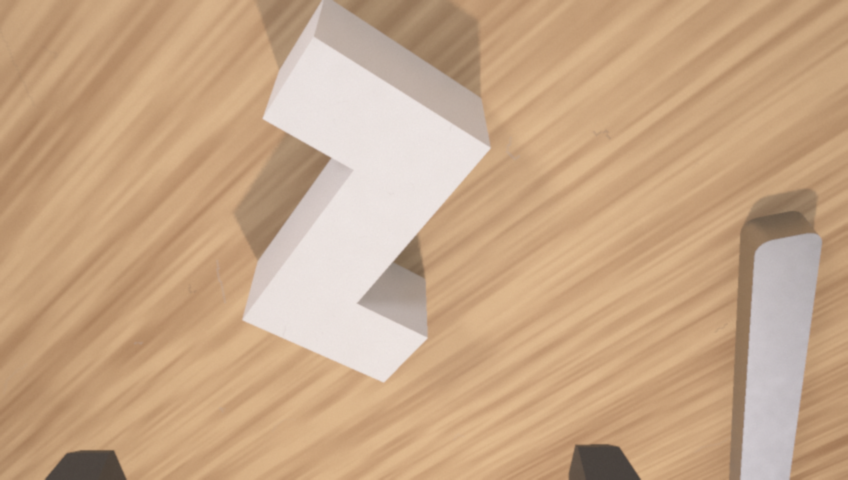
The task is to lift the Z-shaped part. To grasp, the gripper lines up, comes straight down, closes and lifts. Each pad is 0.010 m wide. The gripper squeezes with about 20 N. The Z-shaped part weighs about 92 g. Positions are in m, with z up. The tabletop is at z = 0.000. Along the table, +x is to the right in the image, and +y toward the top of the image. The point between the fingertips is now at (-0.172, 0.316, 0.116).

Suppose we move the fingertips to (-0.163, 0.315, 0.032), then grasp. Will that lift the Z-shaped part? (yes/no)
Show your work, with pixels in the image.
Open fingertips: (261, 181) and (542, 180)
Their height above the table: 0.032 m
Way in: clear.
Between the pads: nothing. They close 0.004 m short of it.
Answer: no

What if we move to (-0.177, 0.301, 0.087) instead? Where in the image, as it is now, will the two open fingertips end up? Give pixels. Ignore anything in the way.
(161, 381) and (512, 377)

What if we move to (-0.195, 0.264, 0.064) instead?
(148, 412) and (422, 409)
